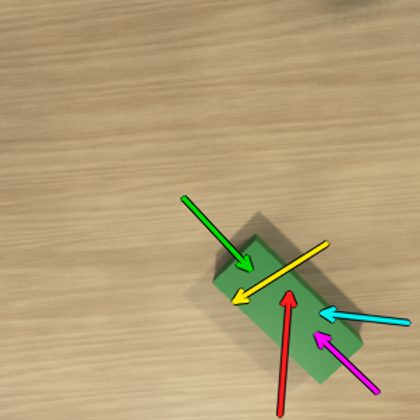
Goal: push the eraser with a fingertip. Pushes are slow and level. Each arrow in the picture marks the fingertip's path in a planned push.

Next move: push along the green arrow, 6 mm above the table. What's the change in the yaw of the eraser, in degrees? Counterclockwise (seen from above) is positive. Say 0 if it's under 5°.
0
